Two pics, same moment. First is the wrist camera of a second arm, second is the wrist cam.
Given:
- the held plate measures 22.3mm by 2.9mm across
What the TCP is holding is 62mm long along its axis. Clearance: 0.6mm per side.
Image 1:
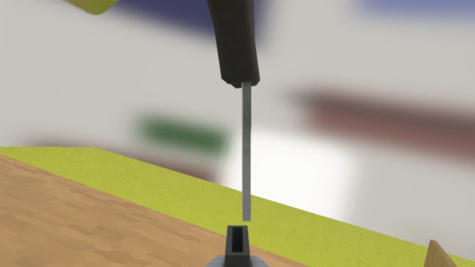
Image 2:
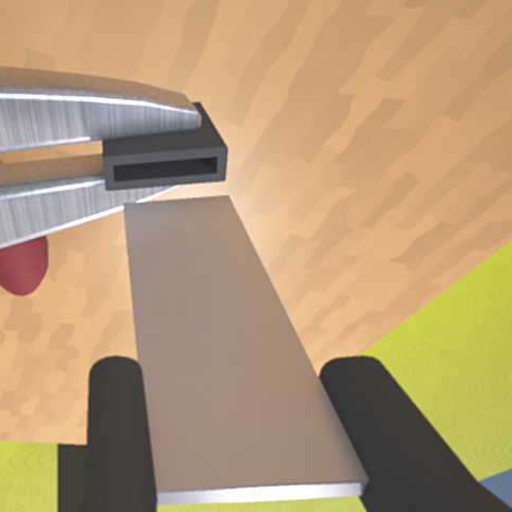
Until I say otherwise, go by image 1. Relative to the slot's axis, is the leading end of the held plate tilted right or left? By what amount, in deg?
0.0°

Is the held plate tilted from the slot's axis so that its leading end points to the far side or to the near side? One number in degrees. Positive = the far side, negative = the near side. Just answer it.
0.3

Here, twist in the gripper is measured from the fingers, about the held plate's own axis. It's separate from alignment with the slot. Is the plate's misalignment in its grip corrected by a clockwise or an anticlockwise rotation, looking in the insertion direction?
Clockwise

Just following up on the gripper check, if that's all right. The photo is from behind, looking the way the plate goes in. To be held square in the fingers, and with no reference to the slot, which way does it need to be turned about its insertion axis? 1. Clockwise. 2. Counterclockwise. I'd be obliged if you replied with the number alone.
1

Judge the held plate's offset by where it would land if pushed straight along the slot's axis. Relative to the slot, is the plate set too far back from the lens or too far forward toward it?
Too far back from the lens, 0.8 mm.

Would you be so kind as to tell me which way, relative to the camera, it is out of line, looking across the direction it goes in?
Away from the camera
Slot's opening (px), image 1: (237, 238)
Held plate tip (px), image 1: (245, 211)
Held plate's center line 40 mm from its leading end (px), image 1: (246, 106)
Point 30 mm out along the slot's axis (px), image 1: (237, 161)
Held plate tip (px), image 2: (175, 204)
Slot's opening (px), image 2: (165, 169)
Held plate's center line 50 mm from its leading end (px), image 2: (230, 399)
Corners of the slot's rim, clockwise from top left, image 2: (113, 165), (217, 156), (216, 173), (114, 182)
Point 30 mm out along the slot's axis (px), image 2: (186, 242)
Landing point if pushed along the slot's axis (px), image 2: (168, 182)
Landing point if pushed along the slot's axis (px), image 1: (245, 237)
